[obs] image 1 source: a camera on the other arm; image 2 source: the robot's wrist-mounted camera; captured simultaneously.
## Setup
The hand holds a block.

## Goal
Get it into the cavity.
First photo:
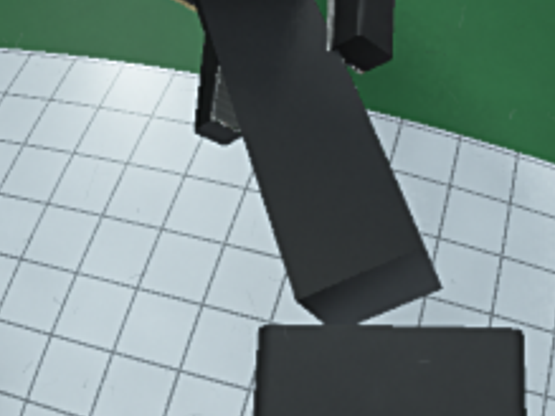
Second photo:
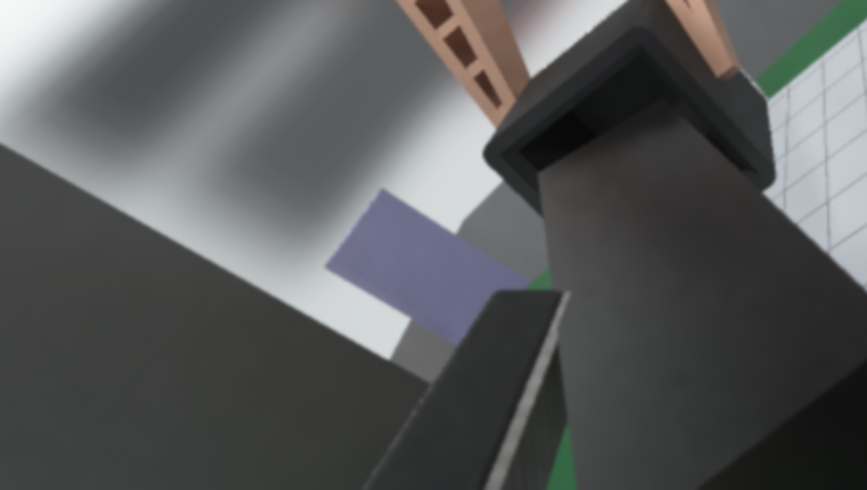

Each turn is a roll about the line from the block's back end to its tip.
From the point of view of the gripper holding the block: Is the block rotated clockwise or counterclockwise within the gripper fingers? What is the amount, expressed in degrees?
counterclockwise, 29°
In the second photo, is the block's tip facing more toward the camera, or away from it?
away
